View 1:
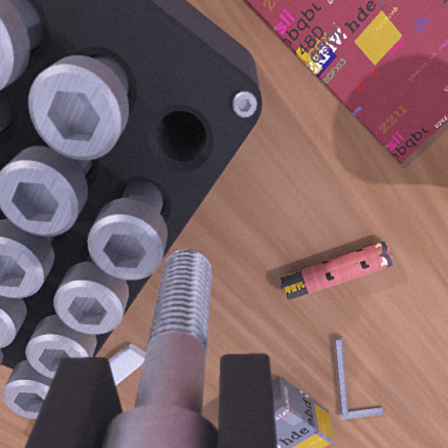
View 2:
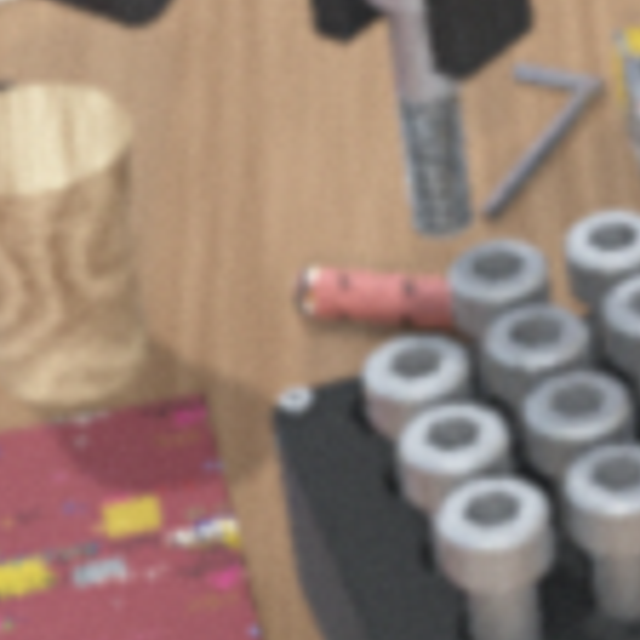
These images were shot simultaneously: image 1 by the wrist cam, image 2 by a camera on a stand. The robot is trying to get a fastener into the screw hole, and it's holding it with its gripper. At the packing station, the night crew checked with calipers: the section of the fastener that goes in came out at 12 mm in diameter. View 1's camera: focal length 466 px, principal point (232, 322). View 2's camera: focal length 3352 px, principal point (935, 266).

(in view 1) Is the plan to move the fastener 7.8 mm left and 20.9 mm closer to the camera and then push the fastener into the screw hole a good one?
Yes. It's already straight, so go ahead.
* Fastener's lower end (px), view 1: (188, 268)
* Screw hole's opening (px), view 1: (180, 139)
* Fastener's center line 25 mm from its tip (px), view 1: (178, 334)
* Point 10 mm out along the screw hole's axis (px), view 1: (177, 152)
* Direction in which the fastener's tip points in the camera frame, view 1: [0.00, -0.63, 0.78]
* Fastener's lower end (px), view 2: (443, 222)
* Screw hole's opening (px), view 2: (395, 407)
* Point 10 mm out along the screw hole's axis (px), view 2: (389, 365)
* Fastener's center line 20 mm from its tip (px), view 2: (432, 133)
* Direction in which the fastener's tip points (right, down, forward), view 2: [0.01, 0.82, 0.58]
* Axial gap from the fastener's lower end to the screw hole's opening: 28.3 mm
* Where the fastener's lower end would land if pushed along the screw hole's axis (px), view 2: (457, 342)
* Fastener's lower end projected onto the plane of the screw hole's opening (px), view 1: (195, 216)
